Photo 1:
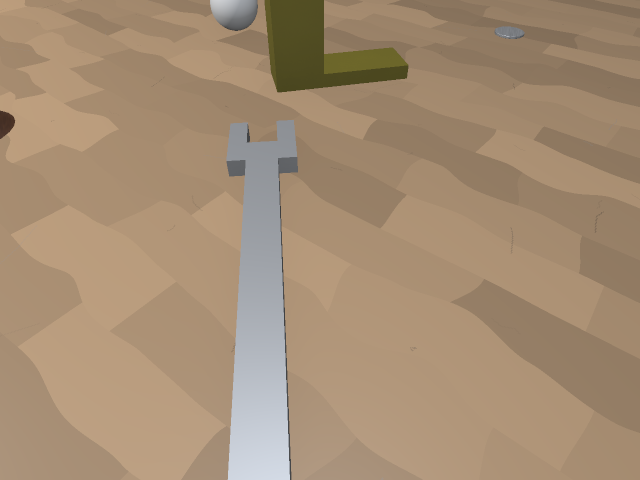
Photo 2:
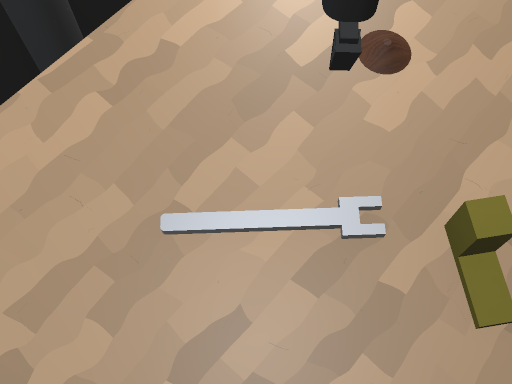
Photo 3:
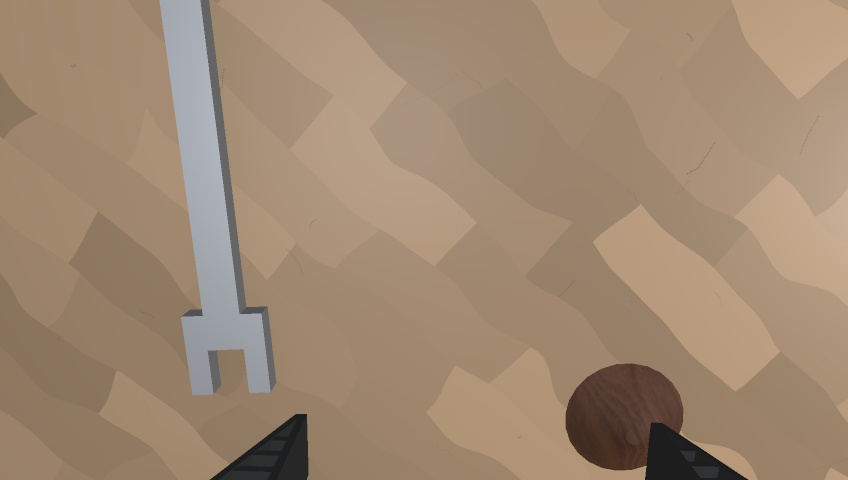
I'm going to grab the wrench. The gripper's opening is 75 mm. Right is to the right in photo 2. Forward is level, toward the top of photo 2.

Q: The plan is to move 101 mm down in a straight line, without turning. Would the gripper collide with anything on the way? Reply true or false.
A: false
